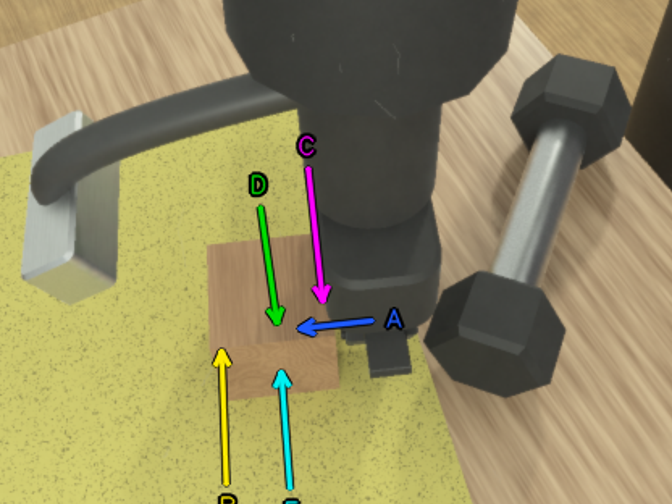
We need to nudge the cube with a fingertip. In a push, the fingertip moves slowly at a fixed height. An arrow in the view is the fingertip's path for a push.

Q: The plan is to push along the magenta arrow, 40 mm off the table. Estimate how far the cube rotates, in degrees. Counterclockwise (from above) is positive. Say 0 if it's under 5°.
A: -41

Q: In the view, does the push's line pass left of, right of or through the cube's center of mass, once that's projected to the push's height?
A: Right of it

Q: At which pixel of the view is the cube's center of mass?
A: (274, 318)

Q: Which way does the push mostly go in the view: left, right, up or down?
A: down
